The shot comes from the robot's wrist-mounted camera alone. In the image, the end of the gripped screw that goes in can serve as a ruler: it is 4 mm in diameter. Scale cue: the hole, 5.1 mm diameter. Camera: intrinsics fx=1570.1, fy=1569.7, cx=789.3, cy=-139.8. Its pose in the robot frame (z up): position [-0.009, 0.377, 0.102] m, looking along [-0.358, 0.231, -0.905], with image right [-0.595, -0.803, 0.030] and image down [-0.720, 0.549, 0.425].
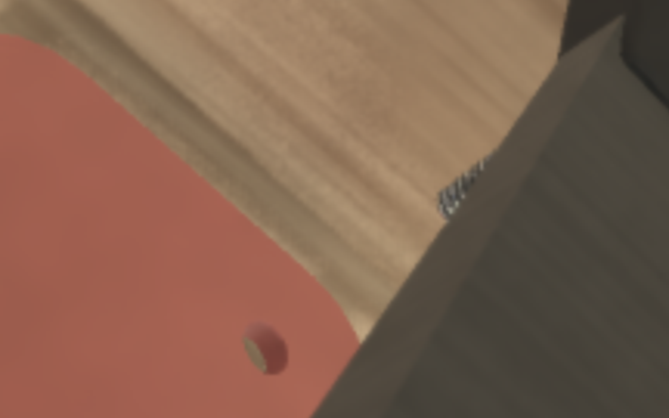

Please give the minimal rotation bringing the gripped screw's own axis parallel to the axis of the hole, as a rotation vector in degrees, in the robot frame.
[3, 0, -6]

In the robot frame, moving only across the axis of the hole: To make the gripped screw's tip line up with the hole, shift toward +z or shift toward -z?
+z

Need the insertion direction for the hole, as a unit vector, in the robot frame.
[0.00, 1.00, 0.00]

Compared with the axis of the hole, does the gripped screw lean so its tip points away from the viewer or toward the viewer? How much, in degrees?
Away, 5°

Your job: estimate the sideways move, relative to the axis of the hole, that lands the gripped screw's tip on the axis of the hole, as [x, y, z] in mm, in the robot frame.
[3.2, 0.0, 9.3]

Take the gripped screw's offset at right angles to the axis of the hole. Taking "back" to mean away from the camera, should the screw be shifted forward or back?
forward

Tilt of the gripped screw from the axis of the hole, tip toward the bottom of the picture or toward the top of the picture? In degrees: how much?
Down, 4°
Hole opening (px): [266, 347]
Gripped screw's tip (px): [450, 209]
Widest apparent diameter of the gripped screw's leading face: 43 px
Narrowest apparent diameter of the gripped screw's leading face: 25 px
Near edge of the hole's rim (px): [249, 358]
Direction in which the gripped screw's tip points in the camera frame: [-0.74, 0.60, 0.31]
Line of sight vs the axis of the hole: 52°
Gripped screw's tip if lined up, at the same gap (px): [406, 254]
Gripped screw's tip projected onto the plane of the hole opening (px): [318, 297]
